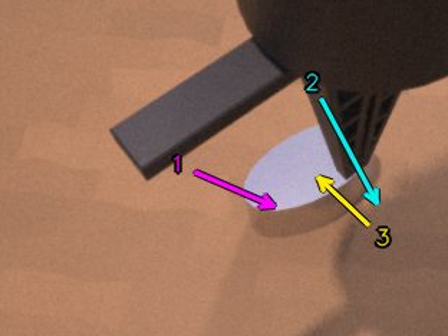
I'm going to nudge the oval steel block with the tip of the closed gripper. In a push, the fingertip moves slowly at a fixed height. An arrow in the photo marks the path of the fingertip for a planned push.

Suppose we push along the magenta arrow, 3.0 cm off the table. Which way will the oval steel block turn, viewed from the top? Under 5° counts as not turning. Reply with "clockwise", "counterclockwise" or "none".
counterclockwise
